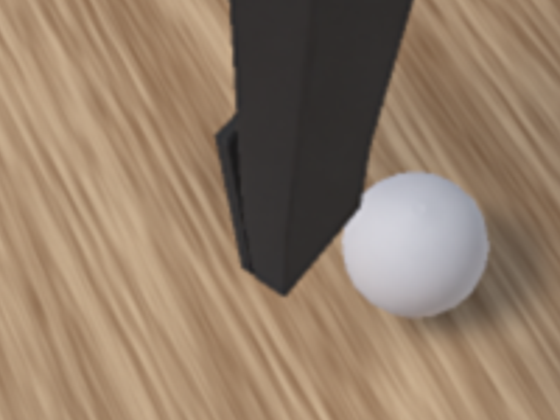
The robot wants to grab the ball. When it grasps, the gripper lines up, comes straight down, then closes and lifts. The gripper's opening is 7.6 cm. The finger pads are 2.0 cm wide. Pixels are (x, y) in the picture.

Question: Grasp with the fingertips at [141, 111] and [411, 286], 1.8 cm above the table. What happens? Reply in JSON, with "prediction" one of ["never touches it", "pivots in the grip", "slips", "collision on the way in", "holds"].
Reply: {"prediction": "collision on the way in"}
